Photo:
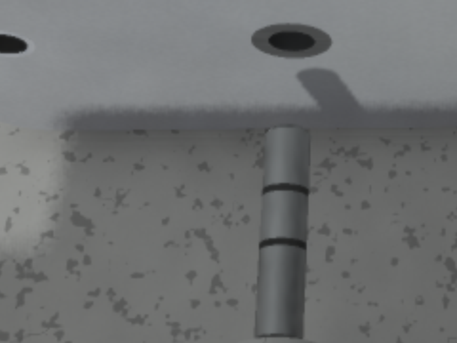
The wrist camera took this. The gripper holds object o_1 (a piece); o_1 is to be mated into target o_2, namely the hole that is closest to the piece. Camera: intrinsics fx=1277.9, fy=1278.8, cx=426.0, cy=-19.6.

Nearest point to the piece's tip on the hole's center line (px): x=287, y=126
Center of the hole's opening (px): x=291, y=41
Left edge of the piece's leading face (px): x=272, y=128
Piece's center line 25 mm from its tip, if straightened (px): x=280, y=308
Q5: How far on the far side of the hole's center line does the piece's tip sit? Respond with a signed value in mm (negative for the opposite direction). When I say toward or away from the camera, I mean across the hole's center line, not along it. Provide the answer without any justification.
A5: 1.2
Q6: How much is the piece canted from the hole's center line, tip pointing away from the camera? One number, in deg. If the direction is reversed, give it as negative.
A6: 0
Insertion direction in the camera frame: [-0.01, -0.88, 0.47]
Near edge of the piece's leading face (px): x=288, y=123
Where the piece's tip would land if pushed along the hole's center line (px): x=292, y=44
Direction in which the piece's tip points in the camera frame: [-0.01, -0.88, 0.47]
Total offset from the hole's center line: 1.2 mm
